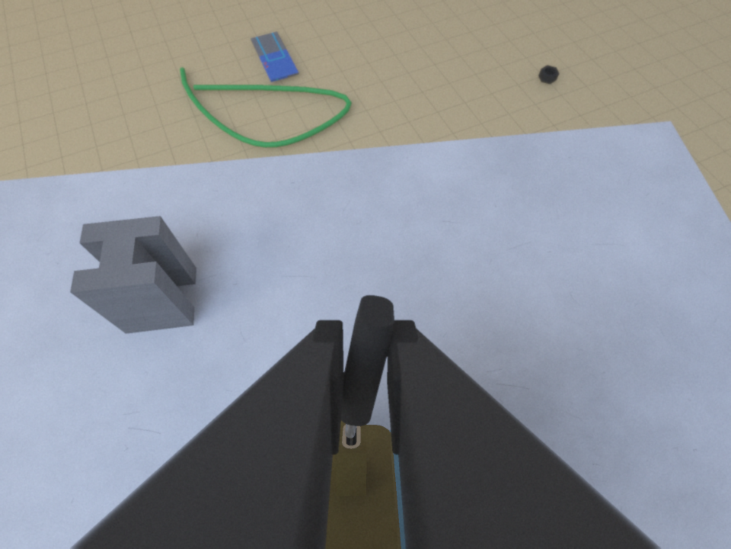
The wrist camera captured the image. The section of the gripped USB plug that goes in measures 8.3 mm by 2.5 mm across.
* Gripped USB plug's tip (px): (350, 426)
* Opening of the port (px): (351, 435)
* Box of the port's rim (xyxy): [345, 425, 356, 445]
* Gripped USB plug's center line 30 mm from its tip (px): (371, 336)
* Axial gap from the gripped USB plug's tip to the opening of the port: 7.3 mm
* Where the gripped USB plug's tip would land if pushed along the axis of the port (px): (350, 448)
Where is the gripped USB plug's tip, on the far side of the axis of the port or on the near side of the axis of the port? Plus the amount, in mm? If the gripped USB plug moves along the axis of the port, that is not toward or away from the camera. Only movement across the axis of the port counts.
Near side, 5.4 mm
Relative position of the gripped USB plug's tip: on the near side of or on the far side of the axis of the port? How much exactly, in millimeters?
Near side, 5.4 mm
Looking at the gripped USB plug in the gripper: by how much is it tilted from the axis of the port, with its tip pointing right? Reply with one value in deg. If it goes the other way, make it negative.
-9.9
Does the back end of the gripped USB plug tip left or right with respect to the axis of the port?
Right
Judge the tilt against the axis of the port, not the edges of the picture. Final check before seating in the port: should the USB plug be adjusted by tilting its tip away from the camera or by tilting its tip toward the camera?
It should be adjusted by tilting its tip 10.4° toward the camera.
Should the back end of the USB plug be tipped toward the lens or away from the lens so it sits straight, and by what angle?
Away from the lens, 10.4°
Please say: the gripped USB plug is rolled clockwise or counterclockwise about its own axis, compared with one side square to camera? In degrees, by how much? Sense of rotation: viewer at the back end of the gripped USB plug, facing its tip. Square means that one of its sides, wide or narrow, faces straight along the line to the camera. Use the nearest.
Counterclockwise, 7.6°
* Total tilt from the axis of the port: 14.3°
